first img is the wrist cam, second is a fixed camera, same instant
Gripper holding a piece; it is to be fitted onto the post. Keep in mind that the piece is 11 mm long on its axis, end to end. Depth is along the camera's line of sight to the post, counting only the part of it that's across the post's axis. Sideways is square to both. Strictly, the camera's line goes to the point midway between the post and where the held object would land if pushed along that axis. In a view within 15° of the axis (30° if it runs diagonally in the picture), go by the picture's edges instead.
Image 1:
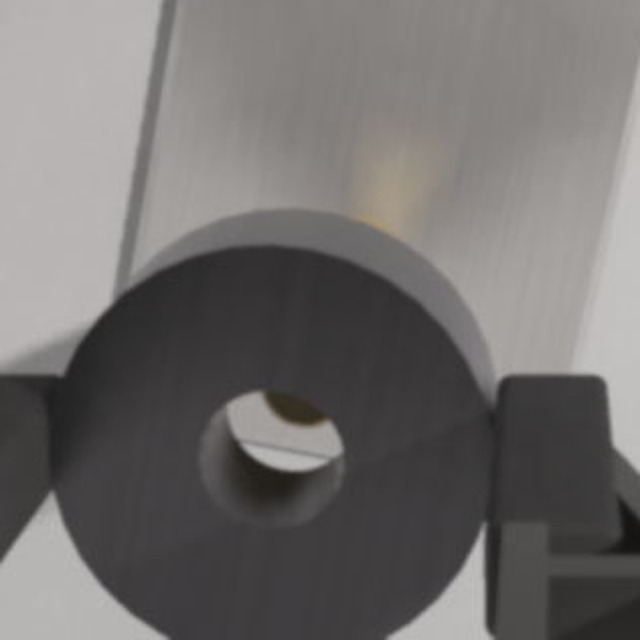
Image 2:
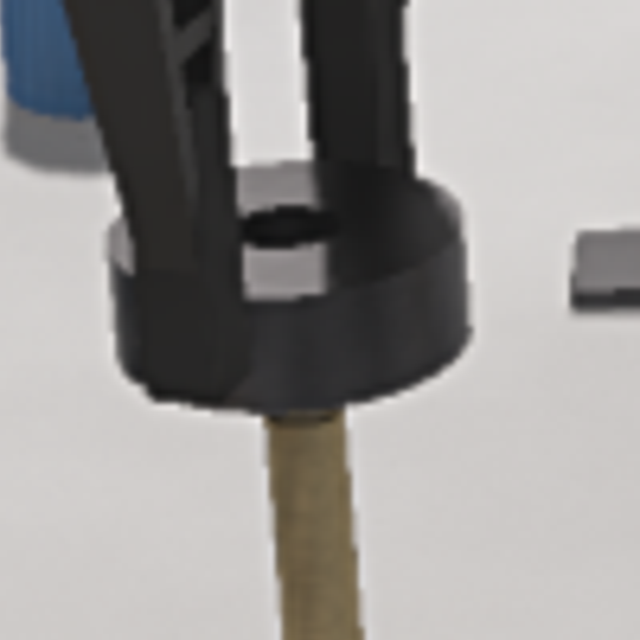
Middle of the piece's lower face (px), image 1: (293, 407)
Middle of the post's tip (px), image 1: (304, 387)
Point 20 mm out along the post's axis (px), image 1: (263, 488)
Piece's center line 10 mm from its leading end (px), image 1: (272, 457)
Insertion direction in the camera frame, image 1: [0.00, -0.20, 0.98]
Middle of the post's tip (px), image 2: (303, 405)
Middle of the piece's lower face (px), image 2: (293, 343)
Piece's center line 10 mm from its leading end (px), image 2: (284, 233)
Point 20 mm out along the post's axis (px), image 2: (285, 185)
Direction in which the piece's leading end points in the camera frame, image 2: [0.11, 0.95, 0.30]
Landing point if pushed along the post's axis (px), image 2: (299, 405)
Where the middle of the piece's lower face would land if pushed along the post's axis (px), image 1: (304, 382)

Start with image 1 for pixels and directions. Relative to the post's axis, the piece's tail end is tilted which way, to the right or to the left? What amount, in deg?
0°
